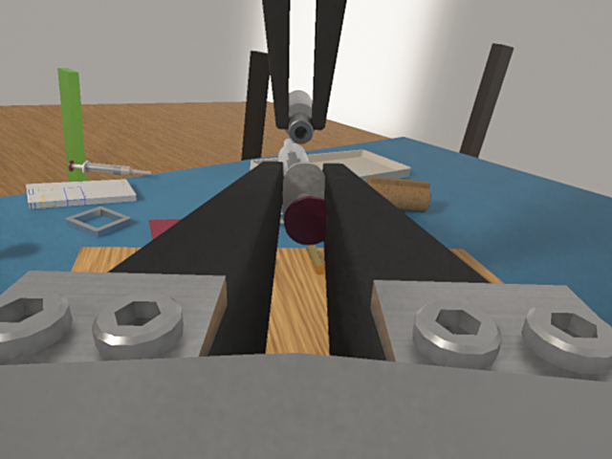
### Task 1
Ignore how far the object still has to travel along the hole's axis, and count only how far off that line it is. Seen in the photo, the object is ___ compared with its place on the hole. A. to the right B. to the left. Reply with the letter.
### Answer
B
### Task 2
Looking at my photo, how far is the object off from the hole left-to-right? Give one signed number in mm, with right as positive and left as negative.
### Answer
-5.6 mm
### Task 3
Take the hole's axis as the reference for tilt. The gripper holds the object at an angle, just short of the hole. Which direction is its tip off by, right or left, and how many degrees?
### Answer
Left, 4 degrees
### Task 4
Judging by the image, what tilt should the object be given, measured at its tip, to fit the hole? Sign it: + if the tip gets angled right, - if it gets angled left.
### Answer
4°
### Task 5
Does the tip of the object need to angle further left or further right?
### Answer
Further right
